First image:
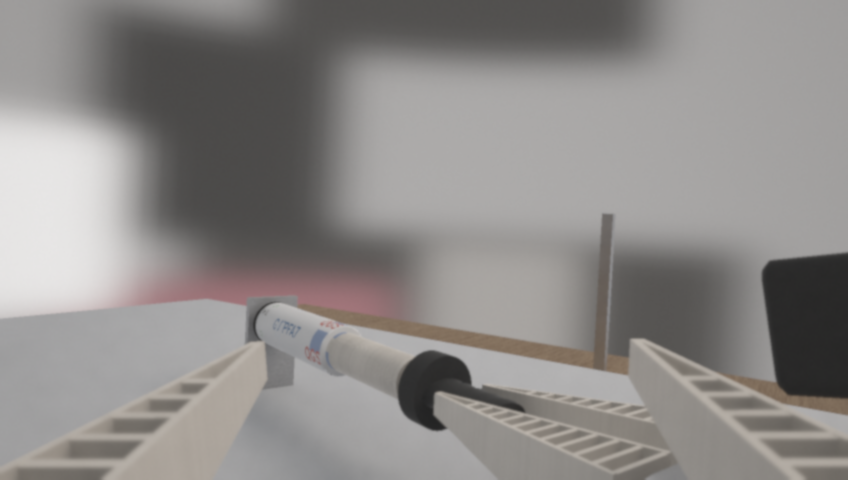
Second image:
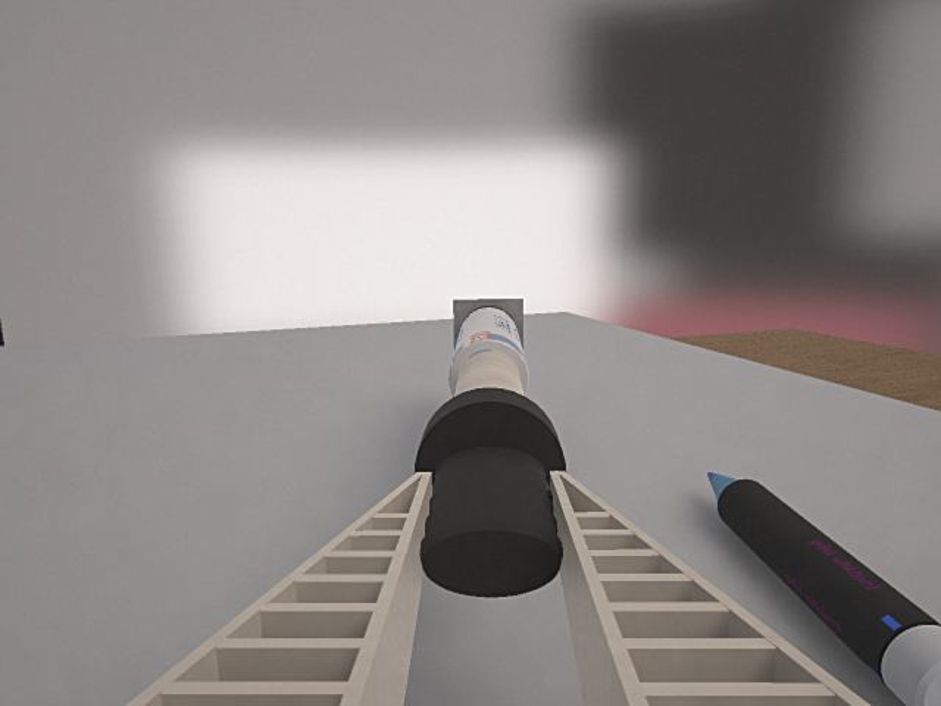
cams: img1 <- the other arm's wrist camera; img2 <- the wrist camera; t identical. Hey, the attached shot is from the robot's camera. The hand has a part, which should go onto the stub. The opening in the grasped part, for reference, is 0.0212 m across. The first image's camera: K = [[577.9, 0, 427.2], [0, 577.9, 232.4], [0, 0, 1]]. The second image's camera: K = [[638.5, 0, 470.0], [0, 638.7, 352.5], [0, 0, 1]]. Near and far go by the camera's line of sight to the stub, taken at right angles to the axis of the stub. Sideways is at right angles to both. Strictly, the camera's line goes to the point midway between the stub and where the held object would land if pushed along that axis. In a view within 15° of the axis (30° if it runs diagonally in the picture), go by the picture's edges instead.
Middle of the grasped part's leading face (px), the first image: x=426, y=386
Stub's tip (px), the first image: x=414, y=381
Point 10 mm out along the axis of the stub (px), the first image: x=428, y=386
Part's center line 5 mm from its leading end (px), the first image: x=434, y=389
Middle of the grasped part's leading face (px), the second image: x=489, y=455
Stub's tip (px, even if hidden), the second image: x=489, y=442
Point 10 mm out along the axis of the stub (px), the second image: x=489, y=457
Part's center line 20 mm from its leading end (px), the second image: x=490, y=490
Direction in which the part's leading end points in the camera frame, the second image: [0.03, -0.19, 0.98]
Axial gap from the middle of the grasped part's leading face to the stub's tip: 8.7 mm
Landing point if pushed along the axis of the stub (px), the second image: x=489, y=442
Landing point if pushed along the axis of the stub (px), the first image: x=414, y=381
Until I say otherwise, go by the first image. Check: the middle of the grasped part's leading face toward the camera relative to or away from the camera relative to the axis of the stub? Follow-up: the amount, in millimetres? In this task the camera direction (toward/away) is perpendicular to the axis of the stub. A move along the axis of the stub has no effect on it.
0.0 mm
